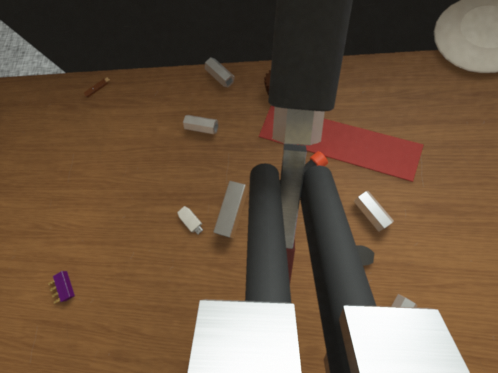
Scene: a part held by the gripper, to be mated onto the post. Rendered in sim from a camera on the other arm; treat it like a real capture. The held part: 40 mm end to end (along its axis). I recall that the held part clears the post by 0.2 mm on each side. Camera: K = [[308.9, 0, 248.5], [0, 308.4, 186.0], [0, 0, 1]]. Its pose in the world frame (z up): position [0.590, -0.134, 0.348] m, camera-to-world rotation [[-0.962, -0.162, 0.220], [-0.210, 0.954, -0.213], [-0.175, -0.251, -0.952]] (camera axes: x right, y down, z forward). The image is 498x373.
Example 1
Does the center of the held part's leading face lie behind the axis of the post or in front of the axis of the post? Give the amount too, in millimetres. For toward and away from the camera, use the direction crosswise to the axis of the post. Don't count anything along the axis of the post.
5 mm in front
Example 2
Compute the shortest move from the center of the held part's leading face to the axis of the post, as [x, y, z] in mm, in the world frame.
[0.7, -3.0, -3.9]
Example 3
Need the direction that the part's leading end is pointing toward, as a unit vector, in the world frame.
[-0.04, 0.84, -0.54]
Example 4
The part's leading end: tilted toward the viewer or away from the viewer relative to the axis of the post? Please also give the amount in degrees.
5° toward
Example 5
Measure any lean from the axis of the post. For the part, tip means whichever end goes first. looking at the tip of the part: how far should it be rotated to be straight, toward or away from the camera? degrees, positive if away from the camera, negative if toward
+5°
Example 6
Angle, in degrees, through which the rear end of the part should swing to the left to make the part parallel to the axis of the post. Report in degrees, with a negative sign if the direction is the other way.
-2
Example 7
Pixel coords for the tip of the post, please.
[295, 147]
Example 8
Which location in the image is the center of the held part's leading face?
[296, 140]
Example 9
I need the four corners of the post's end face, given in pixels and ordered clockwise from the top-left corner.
[283, 143], [305, 145], [307, 152], [283, 149]
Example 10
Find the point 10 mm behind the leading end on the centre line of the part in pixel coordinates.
[298, 115]
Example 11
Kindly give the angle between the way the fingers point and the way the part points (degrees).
5
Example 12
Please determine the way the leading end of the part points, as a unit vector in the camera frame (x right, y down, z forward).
[-0.05, 0.94, 0.33]
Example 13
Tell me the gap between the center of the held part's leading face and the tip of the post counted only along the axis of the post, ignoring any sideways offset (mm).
4
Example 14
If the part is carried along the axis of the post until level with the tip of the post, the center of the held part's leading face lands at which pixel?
[295, 151]
